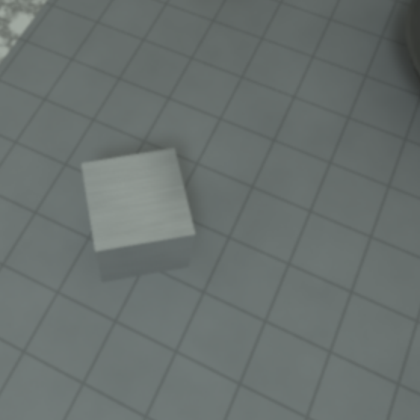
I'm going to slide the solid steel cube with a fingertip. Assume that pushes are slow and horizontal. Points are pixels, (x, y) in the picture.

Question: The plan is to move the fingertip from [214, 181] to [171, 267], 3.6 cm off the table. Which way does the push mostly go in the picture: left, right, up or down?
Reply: down

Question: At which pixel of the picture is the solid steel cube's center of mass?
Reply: [137, 217]

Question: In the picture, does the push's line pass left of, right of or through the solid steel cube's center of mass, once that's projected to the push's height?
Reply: Right of it

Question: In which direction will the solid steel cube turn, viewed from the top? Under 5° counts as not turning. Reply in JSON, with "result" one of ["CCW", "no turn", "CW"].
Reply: {"result": "CW"}
